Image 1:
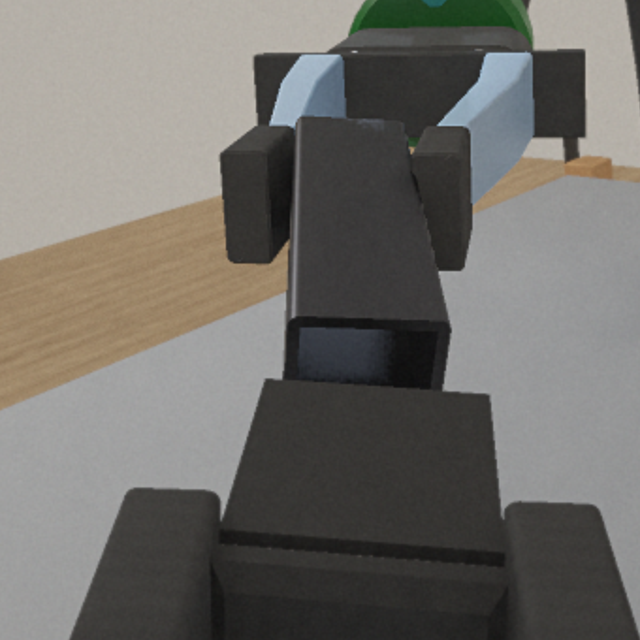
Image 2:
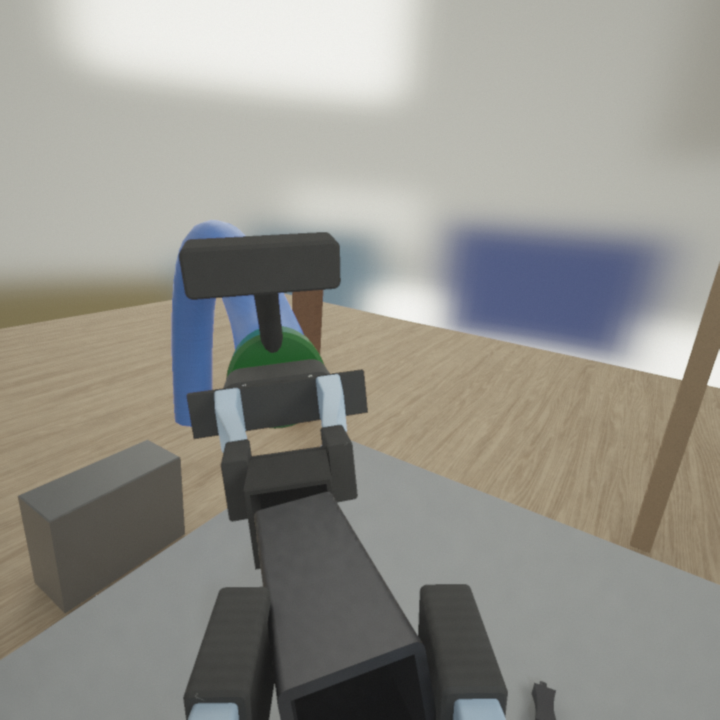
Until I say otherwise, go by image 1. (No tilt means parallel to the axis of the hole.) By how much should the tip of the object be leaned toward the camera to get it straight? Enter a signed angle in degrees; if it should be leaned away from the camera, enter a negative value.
5°
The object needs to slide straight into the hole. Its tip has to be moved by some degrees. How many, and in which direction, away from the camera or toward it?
5 degrees, toward the camera.
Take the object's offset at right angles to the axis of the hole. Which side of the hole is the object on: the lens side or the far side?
the lens side
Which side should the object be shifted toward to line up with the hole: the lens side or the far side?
the far side
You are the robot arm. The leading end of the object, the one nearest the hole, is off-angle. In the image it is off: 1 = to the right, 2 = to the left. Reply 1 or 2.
1
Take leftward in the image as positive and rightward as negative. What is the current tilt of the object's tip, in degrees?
-8°
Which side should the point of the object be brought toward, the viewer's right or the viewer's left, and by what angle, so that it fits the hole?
The viewer's left, 8°
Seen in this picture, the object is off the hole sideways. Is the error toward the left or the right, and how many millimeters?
Toward the left, 2.3 mm
